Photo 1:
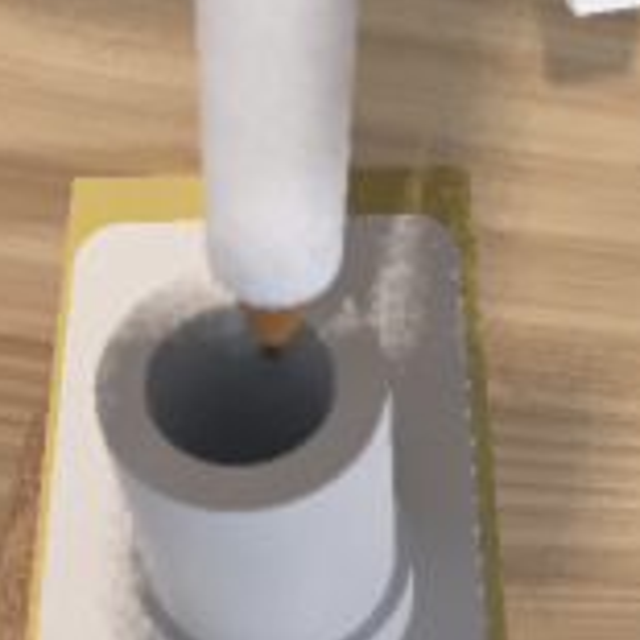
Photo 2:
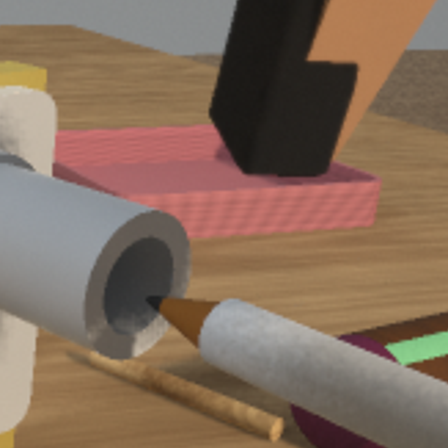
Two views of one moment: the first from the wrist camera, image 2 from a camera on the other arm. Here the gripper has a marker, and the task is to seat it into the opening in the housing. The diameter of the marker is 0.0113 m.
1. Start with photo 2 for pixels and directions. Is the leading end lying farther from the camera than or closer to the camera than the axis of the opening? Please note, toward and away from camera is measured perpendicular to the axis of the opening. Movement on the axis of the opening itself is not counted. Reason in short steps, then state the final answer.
Photo 2: leading end at (148, 298), opening at (139, 286)
Photo 1: leading end at (272, 353), opening at (240, 382)
Let g be the gap along the axis, d the offset away from photo 2's camera, and s the offset downward in photo 2
s ≈ 1.4 mm
In photo 2 it looks 2.2 mm out along the axis: 0.8 g + 0.6 d = 2.2
In photo 1 it looks 3.3 mm across the axis (right is positive): -0.84 d + 0.55 s = 3.3
Solving: g = 5.0 mm, d = -3.0 mm
Final answer: closer
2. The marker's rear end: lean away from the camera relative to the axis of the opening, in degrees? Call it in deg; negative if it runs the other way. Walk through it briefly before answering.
If it were straight, the marker would be seen about 54° from end-on
It's seen about 50° from end-on
Its rear end leans 54 - 50 = 4° closer to the camera, so its leading end points farther from the camera
Final answer: -4
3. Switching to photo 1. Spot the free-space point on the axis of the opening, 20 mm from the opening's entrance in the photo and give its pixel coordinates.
(219, 264)
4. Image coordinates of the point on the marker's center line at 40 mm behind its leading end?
(275, 66)
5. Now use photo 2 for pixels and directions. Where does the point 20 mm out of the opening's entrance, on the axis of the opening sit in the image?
(234, 322)
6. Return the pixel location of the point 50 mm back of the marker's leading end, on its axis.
(414, 415)
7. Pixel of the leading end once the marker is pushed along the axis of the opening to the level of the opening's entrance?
(126, 290)
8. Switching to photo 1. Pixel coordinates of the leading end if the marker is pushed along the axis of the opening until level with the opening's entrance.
(276, 380)
